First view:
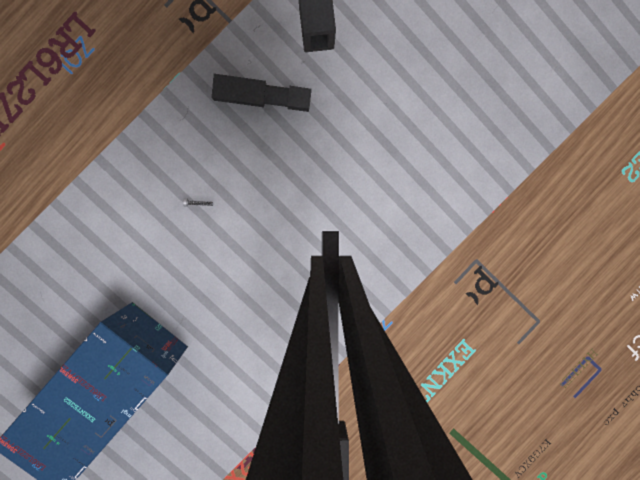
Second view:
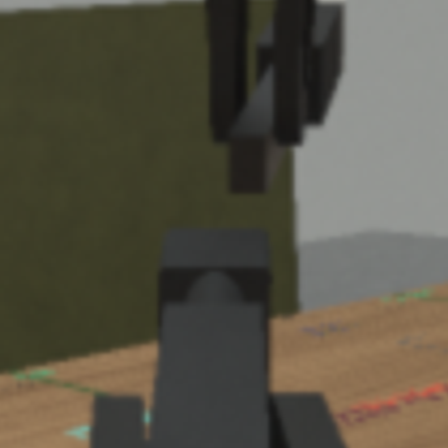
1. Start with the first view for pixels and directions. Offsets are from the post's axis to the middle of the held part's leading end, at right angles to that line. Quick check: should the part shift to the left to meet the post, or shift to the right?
It should shift to the right.
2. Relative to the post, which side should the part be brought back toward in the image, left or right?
Right
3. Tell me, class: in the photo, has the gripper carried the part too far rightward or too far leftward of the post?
It has carried it too far leftward.
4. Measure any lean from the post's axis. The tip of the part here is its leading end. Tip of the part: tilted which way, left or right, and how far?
7° to the right
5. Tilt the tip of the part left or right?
Left
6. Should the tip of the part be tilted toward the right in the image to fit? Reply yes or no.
no
